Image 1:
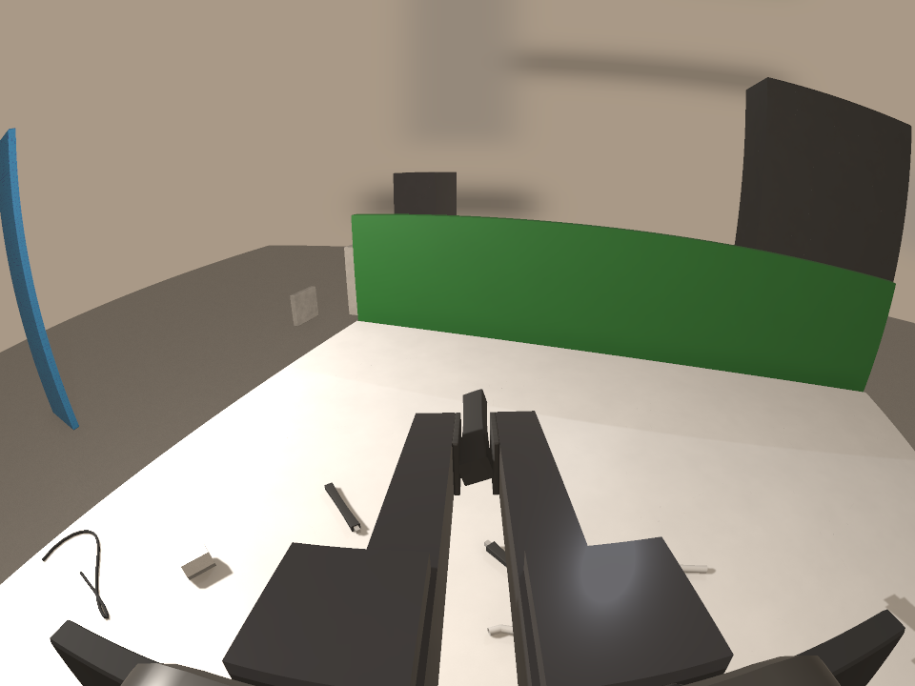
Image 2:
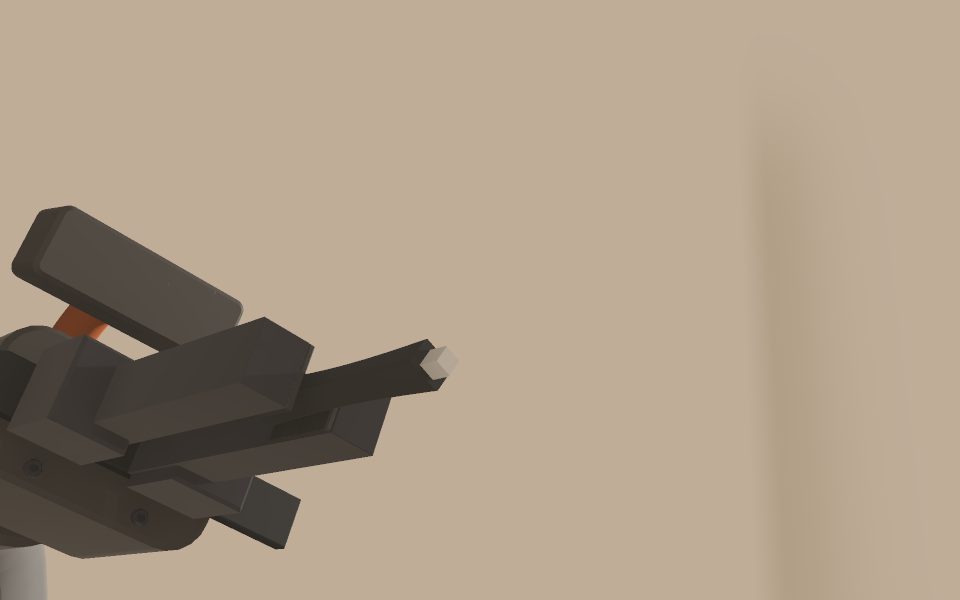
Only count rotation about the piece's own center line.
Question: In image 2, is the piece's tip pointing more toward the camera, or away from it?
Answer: toward
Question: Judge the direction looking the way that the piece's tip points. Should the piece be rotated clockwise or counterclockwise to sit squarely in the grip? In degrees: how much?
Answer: 18° clockwise
